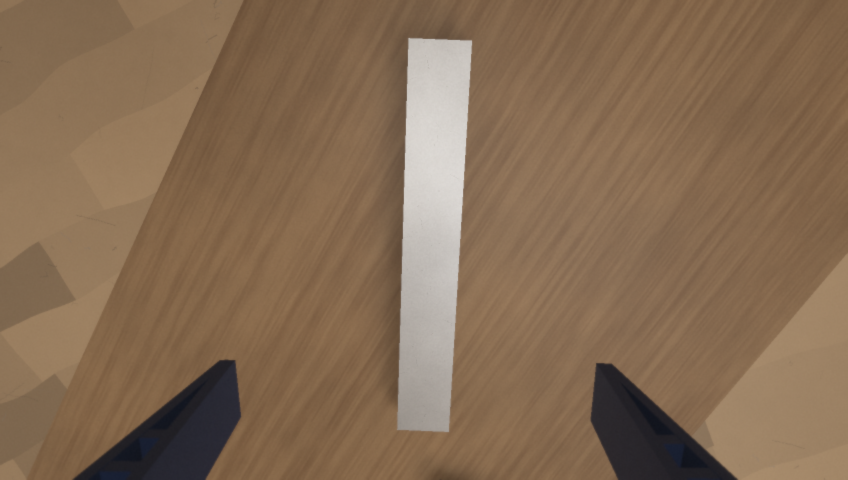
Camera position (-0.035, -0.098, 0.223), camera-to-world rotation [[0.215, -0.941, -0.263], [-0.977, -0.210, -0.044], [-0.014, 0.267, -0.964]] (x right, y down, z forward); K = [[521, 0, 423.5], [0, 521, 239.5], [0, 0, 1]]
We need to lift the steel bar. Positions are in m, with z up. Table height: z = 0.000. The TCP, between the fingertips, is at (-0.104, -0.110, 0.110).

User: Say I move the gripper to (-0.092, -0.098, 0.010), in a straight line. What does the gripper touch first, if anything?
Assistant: Nothing
